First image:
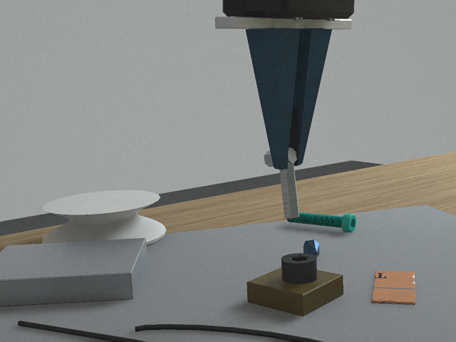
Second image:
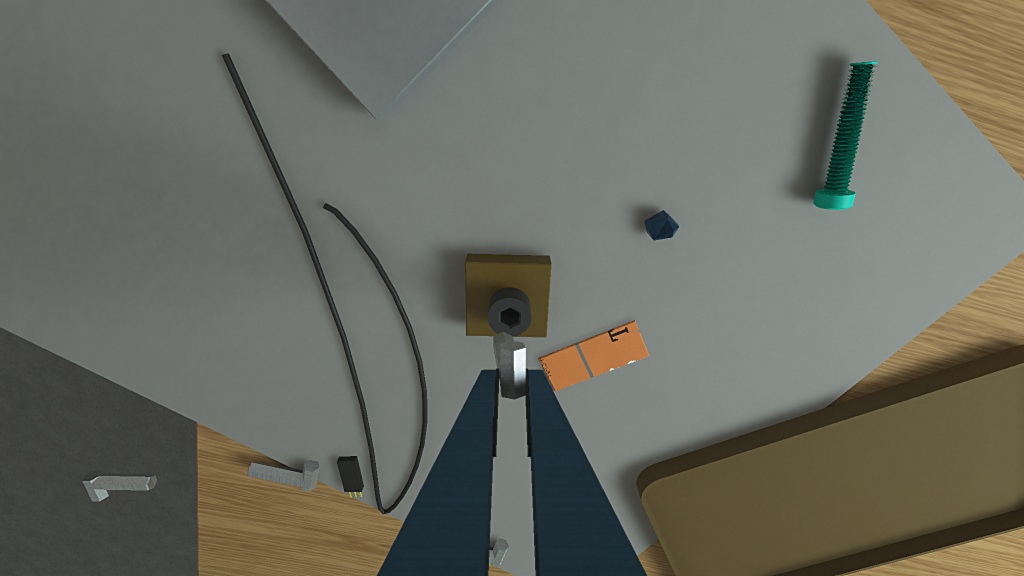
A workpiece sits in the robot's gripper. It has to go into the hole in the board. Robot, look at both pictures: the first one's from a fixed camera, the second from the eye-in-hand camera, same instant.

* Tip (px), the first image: (292, 218)
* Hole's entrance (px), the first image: (298, 258)
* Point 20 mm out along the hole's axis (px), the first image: (297, 226)
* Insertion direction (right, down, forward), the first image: [0.05, 0.99, 0.16]
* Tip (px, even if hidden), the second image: (502, 341)
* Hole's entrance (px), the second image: (509, 317)
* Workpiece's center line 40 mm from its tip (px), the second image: (513, 384)
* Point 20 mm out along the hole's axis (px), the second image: (509, 339)
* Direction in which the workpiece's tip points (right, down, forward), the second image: [-0.11, -0.25, 0.96]
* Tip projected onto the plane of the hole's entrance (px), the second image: (503, 314)
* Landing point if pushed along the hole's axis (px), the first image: (293, 258)
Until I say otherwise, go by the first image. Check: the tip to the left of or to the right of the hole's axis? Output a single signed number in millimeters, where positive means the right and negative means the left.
-3.1
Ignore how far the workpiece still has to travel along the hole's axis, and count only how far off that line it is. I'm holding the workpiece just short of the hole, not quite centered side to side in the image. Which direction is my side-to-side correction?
Rightward.
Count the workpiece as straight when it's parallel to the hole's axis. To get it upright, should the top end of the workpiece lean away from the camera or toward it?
toward
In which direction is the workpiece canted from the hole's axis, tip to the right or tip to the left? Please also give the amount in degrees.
Right, 4°
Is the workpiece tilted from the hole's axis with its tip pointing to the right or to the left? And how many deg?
Right, 4°
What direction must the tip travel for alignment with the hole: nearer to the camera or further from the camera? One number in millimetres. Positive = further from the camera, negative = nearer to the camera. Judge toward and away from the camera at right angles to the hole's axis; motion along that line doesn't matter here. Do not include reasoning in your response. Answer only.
1.3
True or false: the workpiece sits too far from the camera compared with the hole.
False
